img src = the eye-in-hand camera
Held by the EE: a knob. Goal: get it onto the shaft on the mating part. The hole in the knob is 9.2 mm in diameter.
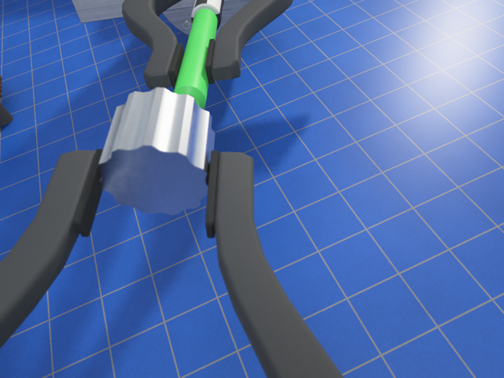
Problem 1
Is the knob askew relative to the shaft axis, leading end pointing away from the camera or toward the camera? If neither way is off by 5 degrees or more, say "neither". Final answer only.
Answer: toward
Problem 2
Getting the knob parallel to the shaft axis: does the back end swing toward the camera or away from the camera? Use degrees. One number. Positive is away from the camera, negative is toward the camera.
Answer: -9
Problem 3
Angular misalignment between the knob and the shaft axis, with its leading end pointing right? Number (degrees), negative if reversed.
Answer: -2
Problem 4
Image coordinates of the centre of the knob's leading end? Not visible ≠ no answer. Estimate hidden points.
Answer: x=165, y=127
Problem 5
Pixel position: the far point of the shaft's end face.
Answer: x=186, y=112
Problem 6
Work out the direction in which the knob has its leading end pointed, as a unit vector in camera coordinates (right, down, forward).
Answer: [0.00, -0.79, 0.61]
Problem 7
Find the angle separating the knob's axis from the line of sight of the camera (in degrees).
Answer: 45
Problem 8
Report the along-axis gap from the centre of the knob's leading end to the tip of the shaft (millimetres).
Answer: 13
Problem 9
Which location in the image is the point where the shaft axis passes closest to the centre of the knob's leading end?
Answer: x=182, y=131
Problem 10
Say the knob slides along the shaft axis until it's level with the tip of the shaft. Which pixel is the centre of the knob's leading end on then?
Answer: x=172, y=100
